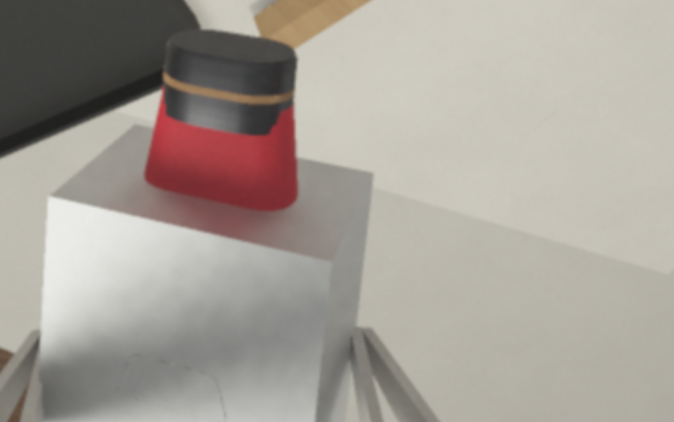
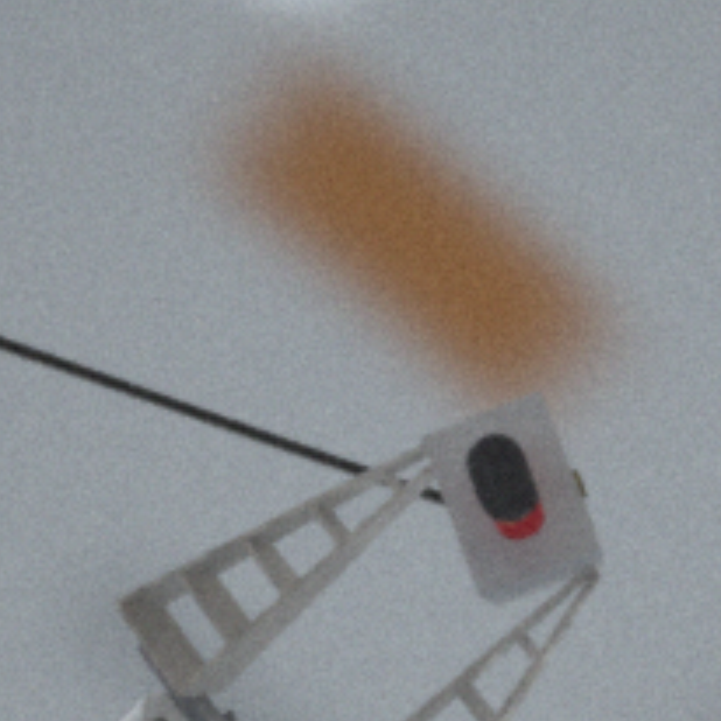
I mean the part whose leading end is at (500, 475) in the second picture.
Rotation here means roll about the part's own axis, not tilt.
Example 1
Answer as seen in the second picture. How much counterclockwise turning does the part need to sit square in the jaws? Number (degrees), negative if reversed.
19
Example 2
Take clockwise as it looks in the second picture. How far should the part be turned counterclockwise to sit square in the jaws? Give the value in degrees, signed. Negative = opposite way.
19
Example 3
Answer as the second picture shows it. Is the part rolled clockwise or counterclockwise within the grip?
clockwise
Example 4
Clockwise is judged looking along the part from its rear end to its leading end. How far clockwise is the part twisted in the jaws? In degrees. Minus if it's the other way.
-19
